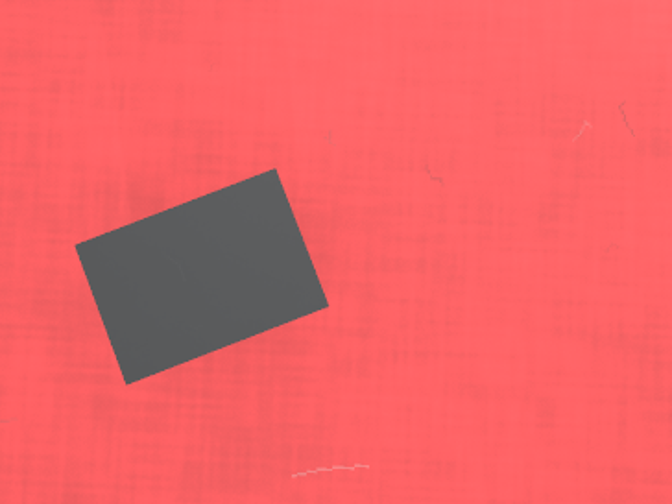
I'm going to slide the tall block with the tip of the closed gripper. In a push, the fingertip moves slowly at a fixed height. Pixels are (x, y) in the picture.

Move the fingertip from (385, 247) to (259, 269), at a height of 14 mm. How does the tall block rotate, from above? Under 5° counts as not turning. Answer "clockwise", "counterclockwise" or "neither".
neither
